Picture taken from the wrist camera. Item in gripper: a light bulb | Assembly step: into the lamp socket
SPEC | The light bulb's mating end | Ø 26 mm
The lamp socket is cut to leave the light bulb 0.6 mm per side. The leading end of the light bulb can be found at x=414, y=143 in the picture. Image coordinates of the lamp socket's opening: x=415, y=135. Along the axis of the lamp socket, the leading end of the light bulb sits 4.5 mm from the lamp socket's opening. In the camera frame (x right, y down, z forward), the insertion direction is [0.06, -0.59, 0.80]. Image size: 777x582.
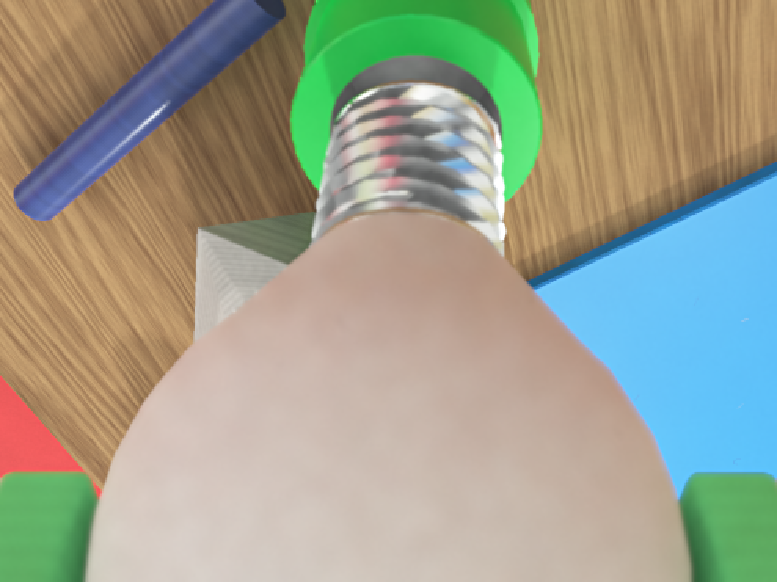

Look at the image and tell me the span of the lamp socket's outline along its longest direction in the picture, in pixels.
173 px
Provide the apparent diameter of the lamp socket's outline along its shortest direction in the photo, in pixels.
148 px
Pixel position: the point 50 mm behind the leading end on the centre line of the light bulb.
x=394, y=462
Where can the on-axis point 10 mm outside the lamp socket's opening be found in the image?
x=413, y=170
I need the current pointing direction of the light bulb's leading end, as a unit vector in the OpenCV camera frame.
[0.06, -0.73, 0.68]
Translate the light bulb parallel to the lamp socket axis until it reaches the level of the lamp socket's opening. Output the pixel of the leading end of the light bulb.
x=415, y=128
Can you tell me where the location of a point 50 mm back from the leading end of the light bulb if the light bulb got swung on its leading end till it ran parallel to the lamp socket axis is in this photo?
x=396, y=411
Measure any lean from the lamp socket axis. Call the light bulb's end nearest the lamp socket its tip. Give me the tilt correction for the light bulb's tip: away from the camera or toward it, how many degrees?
Away from the camera, 11°
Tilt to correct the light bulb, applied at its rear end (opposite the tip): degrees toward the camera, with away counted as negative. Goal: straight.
11°
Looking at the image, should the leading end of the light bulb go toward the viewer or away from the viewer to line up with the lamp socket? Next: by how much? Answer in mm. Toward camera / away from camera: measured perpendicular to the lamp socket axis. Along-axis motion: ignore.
away, 1 mm
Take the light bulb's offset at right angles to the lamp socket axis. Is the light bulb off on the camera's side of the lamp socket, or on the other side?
the camera's side
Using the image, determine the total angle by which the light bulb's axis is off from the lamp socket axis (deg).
11 deg
